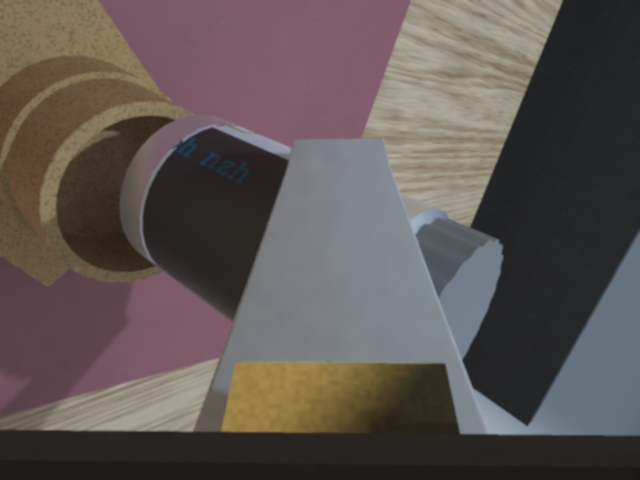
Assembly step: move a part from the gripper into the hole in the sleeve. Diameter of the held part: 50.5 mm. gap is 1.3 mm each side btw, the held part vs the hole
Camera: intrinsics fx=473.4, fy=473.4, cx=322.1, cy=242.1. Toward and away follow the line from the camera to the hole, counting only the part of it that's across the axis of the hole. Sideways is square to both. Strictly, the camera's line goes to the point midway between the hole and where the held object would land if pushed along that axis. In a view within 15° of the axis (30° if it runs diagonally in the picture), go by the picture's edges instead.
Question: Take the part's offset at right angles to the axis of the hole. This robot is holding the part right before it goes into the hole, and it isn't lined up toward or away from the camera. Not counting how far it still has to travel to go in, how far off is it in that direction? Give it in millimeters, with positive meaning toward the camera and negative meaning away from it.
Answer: -6.8 mm
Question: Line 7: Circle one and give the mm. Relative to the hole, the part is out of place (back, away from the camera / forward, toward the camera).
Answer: Back, away from the camera, 6.8 mm
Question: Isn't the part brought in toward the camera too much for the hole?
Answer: No
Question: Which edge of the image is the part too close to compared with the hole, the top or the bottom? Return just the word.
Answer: top
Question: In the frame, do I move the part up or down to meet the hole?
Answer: down
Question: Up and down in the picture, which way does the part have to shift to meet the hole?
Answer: Down
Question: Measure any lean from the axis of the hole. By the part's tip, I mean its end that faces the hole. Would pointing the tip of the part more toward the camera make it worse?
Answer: Yes
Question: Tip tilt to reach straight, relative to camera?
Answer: 3° away from the camera.
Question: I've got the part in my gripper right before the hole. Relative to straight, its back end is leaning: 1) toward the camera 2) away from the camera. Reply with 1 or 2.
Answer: 2
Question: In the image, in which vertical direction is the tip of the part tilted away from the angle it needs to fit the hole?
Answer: Down
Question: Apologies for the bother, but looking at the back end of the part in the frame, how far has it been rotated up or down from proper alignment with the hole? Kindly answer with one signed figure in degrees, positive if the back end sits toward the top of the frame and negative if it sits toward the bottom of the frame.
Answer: +4°
